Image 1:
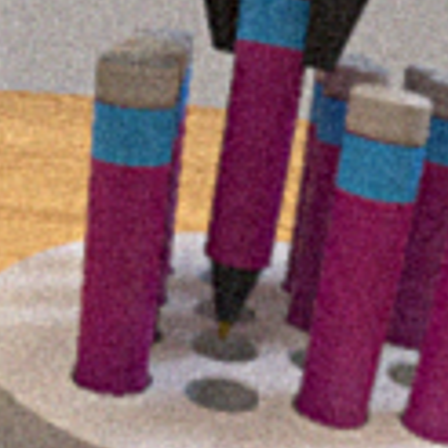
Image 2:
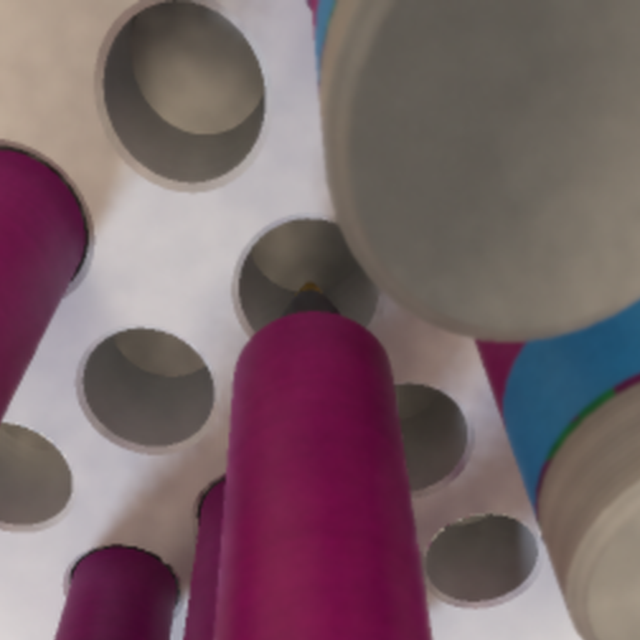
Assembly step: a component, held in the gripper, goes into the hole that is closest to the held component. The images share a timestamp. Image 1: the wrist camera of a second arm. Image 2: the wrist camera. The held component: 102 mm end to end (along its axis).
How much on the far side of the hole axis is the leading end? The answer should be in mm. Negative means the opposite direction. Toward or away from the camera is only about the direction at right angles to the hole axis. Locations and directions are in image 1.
-1.6
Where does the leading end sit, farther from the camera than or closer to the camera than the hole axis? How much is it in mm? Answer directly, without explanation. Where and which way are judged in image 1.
1.6 mm closer
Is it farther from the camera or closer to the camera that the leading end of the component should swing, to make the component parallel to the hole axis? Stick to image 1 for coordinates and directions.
farther
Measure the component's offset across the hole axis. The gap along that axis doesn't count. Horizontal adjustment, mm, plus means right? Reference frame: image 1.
0.9 mm
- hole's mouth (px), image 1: (224, 346)
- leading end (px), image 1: (221, 339)
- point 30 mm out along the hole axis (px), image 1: (239, 242)
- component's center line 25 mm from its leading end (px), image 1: (238, 250)
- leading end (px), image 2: (309, 288)
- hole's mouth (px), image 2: (309, 293)
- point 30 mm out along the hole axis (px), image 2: (312, 403)
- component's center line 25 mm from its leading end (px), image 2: (313, 395)
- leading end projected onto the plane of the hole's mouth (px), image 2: (309, 280)
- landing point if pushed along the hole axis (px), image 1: (220, 348)
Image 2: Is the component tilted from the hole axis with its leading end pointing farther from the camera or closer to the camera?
closer
